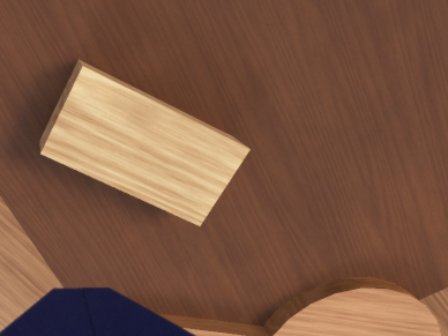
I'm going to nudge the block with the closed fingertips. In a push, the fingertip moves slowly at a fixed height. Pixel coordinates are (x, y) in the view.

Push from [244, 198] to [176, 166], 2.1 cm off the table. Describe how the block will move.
It slides along with almost no turn.
